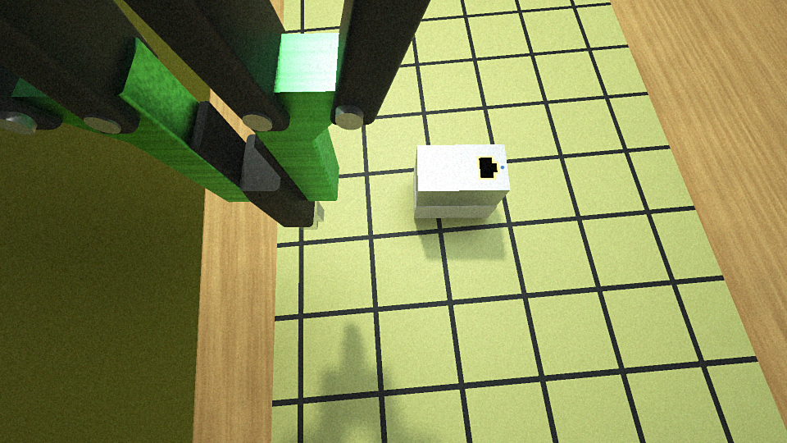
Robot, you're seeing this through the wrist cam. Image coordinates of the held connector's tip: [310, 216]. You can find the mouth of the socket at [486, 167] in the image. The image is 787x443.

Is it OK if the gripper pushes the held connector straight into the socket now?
Not yet. Move the held connector 79.1 mm right and 41.5 mm away from the camera. Then push it straight in.
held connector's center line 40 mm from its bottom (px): [273, 173]
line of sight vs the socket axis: 31°
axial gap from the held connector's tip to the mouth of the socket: 27.5 mm
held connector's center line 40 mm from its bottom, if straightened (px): [270, 171]
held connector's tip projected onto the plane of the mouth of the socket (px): [326, 233]
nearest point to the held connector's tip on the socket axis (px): [503, 138]
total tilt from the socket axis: 1°
